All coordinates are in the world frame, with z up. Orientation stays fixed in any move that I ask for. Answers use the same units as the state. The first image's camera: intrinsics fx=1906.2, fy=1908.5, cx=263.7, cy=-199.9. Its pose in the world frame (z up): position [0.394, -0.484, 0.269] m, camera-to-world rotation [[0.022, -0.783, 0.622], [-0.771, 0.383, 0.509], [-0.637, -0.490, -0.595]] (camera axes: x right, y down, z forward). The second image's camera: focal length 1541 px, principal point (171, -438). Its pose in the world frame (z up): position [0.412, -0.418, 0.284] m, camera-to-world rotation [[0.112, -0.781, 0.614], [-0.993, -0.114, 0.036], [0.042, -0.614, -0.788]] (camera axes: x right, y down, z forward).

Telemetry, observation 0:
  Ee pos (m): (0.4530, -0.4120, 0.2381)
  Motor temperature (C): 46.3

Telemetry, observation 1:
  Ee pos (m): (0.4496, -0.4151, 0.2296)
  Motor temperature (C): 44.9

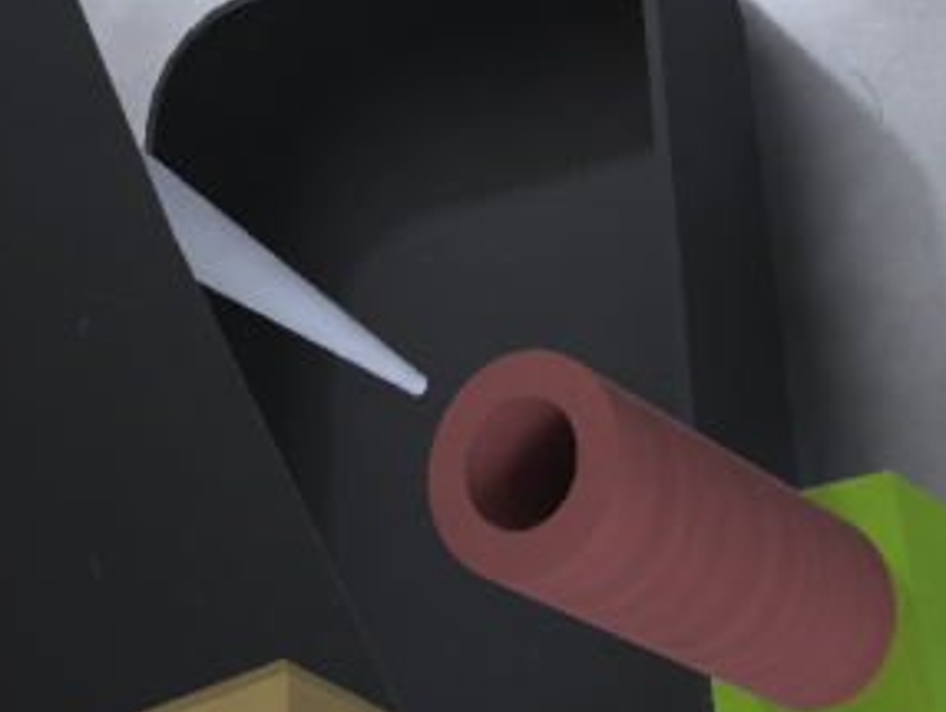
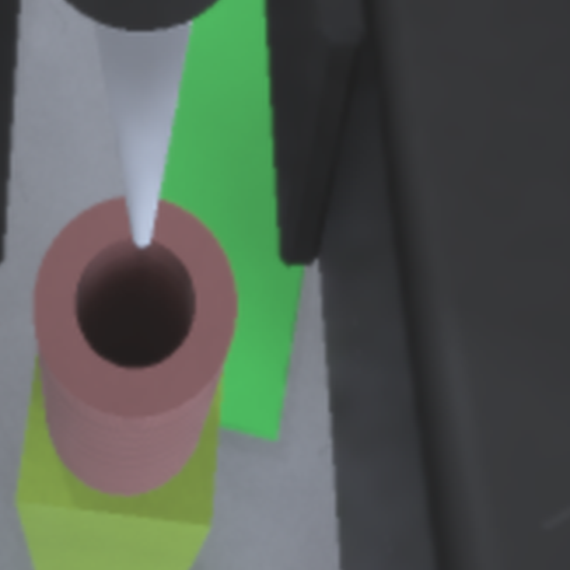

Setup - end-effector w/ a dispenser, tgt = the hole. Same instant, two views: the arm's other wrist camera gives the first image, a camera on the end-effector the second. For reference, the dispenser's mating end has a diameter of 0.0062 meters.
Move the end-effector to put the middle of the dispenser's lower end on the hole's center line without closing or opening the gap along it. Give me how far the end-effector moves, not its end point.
(-0.0016, 0.0000, 0.0000)
